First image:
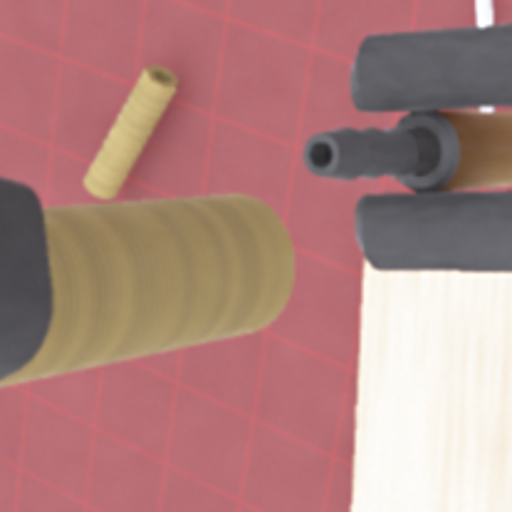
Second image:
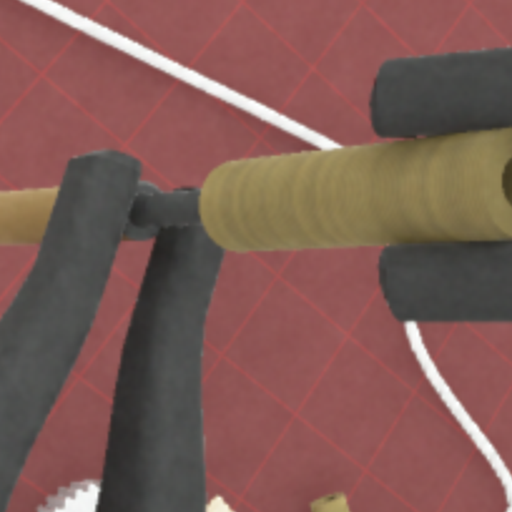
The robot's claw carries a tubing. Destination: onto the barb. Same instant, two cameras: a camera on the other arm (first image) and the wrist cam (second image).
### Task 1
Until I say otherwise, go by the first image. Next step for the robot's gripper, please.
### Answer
Shift the tubing 8.6 mm toward the top of the picture and 3.4 mm further from the camera. Then guide it straight on.
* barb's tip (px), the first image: (320, 154)
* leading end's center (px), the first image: (240, 263)
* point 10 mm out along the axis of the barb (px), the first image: (256, 156)
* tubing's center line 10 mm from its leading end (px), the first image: (155, 275)
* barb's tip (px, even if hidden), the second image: (217, 206)
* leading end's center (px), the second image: (237, 206)
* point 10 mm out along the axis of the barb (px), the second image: (261, 203)
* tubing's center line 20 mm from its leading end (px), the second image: (341, 197)
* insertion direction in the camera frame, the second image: [-0.73, 0.03, 0.69]
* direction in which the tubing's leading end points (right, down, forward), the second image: [-0.73, 0.05, 0.68]
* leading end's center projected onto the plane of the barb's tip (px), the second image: (157, 210)
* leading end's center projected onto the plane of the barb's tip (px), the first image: (359, 245)
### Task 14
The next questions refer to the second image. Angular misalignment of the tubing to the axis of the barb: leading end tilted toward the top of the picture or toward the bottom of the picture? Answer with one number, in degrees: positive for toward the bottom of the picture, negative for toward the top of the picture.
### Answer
1
